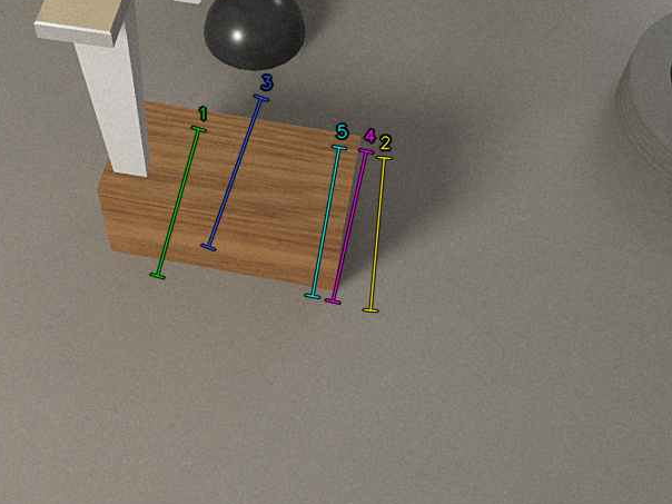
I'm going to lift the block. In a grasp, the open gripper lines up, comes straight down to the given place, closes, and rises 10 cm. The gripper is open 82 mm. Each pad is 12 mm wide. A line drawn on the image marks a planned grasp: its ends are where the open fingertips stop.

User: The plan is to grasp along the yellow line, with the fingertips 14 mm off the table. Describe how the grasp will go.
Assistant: The fingers miss it, and close on air.
